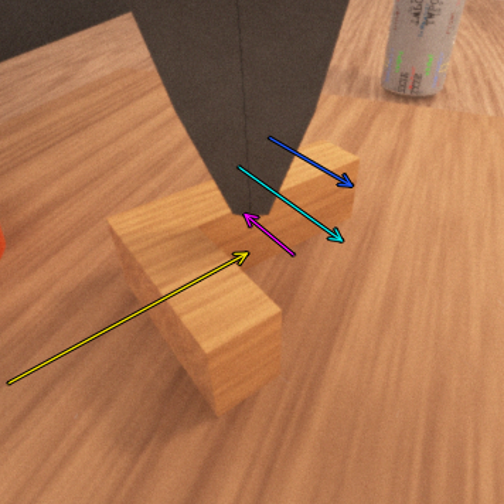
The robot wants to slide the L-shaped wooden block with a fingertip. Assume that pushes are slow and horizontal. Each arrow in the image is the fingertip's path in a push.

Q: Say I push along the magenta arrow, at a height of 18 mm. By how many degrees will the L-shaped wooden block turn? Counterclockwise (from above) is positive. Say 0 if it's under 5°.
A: 16
